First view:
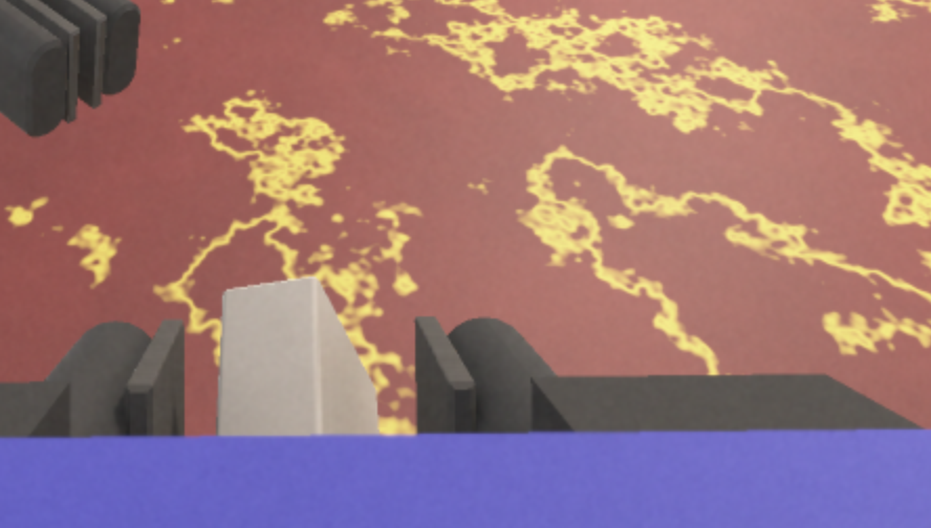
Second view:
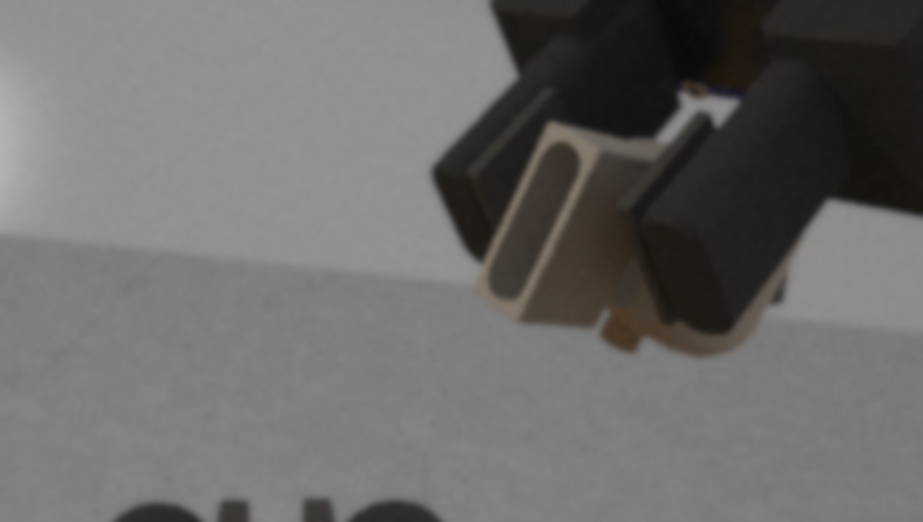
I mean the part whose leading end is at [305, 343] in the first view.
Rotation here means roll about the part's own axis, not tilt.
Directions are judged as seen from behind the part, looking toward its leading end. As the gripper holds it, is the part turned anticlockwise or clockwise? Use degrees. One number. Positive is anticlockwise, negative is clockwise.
15
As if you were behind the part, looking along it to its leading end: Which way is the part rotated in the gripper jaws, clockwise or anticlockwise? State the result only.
anticlockwise
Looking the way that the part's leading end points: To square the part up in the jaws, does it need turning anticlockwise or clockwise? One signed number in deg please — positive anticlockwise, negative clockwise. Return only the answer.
-15
